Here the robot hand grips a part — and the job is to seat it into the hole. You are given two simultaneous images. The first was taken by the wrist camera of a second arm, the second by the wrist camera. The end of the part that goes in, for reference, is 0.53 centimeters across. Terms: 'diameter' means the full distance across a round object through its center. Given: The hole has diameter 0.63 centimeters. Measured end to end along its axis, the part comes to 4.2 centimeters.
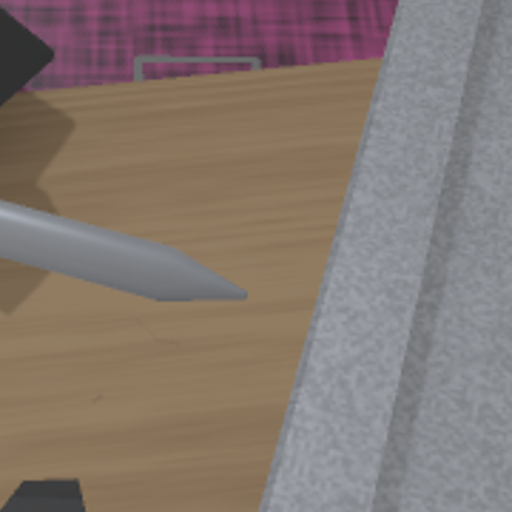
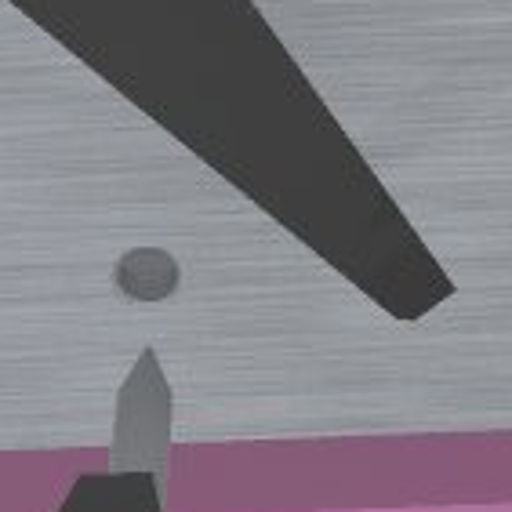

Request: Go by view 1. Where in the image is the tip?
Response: [246, 296]
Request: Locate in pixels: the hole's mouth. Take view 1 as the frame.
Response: [315, 346]
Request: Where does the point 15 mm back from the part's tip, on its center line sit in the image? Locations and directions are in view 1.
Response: [95, 254]
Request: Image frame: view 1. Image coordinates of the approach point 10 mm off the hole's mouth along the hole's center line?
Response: [210, 317]
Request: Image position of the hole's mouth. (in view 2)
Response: [148, 278]
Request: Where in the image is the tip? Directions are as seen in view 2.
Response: [149, 349]
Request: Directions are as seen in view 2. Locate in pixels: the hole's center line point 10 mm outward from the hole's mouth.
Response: [142, 334]
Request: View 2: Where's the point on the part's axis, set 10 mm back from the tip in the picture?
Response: [143, 412]
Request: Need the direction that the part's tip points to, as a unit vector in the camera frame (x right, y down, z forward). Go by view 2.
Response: [0.01, -0.35, 0.93]
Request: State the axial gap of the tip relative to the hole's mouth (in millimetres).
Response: 7.4
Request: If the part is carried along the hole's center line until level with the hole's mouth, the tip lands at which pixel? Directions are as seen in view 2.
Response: [153, 307]
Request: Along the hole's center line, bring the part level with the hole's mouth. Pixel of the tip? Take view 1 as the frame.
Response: [323, 317]
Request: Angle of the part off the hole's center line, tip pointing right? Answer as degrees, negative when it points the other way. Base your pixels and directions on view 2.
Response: 0
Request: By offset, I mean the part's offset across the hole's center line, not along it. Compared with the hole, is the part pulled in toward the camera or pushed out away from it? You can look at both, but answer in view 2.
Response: Pushed out
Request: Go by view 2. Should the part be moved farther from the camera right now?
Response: No
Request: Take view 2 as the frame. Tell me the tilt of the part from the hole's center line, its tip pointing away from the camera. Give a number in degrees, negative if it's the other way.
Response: 0
